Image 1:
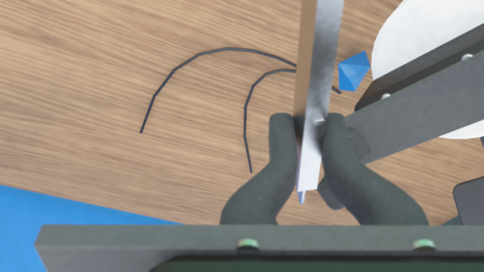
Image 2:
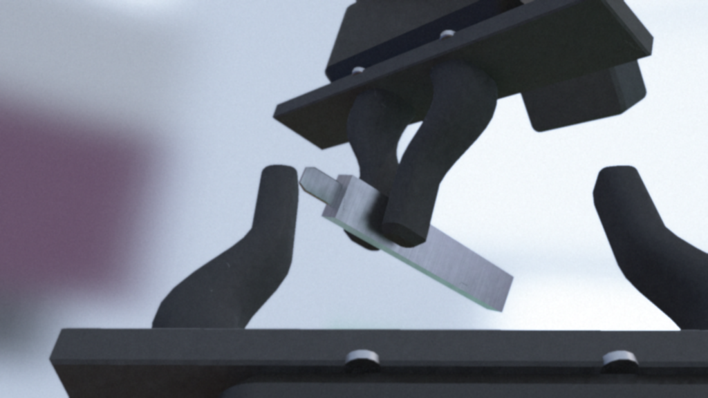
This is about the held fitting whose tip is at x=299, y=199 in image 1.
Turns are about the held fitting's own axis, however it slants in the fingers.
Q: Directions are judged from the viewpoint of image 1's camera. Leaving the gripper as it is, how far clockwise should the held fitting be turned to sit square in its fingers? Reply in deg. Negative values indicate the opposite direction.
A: 10.0
